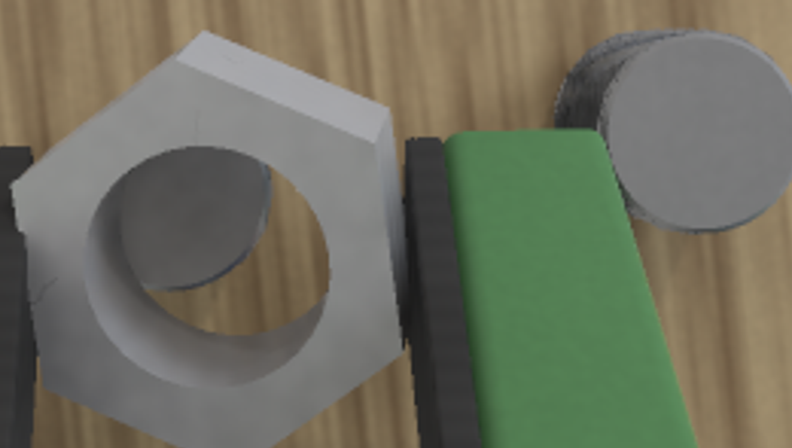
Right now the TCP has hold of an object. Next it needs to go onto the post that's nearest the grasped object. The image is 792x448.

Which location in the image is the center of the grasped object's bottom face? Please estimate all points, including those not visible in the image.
(233, 223)
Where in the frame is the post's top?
(169, 192)
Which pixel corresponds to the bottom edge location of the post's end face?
(169, 292)
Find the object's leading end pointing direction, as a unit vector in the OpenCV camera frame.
[0.16, -0.18, 0.97]
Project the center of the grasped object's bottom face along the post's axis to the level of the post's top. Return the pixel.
(233, 220)
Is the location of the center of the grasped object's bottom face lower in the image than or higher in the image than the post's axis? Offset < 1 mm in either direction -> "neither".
lower
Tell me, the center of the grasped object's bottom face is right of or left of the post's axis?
right
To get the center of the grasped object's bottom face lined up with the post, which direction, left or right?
left
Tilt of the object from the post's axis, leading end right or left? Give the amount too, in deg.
right, 9°
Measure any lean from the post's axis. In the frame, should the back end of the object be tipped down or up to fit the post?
up
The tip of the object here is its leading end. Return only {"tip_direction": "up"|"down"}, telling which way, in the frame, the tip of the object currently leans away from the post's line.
{"tip_direction": "up"}
